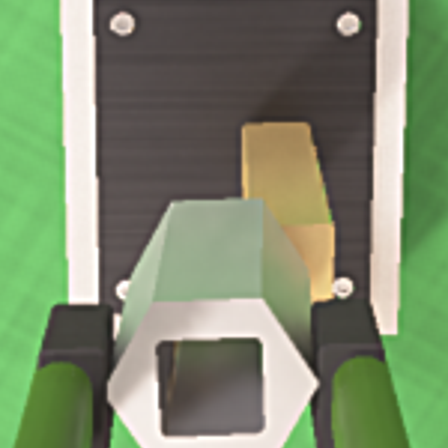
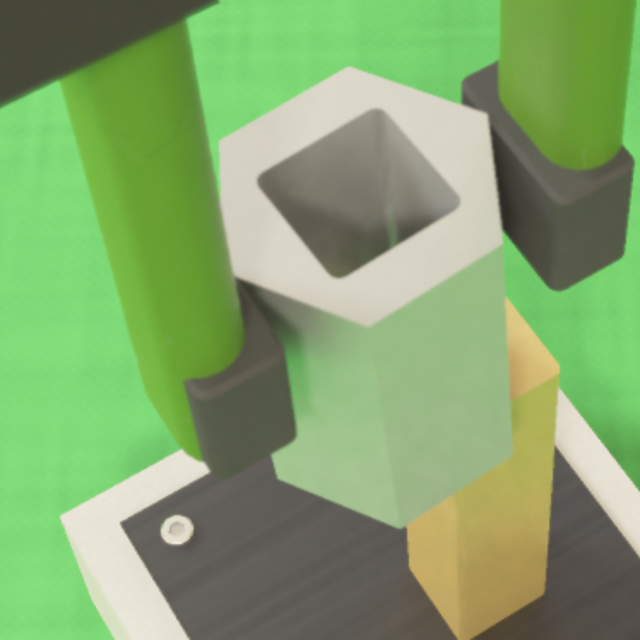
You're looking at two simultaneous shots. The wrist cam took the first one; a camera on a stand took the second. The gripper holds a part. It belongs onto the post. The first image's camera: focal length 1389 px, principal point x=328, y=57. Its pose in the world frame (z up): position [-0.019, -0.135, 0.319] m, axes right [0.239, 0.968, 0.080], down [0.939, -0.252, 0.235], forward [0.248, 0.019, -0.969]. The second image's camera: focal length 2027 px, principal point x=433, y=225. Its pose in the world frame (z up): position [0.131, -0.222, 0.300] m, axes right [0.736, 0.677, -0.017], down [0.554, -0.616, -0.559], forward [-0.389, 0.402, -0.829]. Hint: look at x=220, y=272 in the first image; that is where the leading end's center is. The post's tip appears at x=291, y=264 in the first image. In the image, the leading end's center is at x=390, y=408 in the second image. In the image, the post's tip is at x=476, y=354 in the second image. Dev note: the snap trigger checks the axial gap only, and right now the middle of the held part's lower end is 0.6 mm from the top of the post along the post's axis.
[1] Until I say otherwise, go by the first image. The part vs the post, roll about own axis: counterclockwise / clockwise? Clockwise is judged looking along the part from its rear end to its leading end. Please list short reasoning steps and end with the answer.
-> Across its leading end, its midline runs from x=136, y=275 to x=303, y=268
Matched to the post, that would run from x=136, y=272 to x=303, y=272
So it's rolled about 2° counterclockwise
Final answer: counterclockwise
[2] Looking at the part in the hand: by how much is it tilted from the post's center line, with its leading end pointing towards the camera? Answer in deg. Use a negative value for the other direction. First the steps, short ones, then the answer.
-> If it were straight, the part would be seen about 22° from end-on
It's seen about 22° from end-on
Its rear end leans 22 - 22 = 0°
Final answer: 0
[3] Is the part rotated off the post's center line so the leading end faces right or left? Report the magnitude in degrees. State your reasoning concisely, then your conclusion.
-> Leading end at x=220, y=272
30 mm back along its center line: x=213, y=358
If it were straight, that would be at x=221, y=360
The difference has a component of 8.0 px left
At about 7.74 px/mm, that's 8.0 / 7.74 = 1.0 mm
Its rear end leans asin(1.0 / 30) = 2° that way, so its leading end points right
Final answer: 2 degrees right
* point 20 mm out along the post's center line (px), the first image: x=299, y=319
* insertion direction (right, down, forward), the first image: [-0.08, -0.23, 0.97]
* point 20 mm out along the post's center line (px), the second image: x=476, y=246
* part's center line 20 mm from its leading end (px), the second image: x=375, y=304
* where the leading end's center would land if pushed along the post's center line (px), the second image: x=390, y=411
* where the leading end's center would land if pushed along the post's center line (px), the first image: x=220, y=270
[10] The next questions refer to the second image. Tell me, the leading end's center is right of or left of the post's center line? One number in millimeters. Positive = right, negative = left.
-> -8.9
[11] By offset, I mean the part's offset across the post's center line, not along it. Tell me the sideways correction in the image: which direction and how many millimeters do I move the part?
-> Right, 8.9 mm
